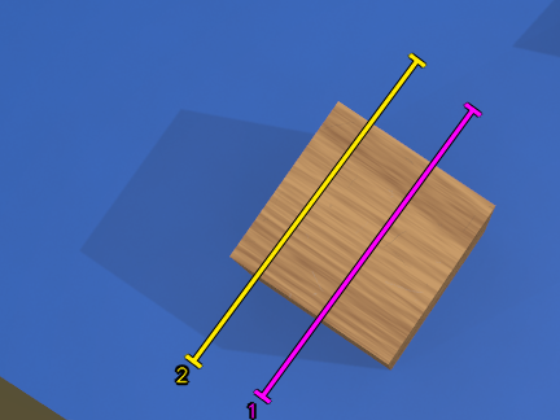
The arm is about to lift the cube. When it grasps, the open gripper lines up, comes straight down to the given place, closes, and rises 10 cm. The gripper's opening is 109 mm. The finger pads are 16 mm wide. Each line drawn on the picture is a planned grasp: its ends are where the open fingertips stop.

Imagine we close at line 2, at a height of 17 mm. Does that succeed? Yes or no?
Yes
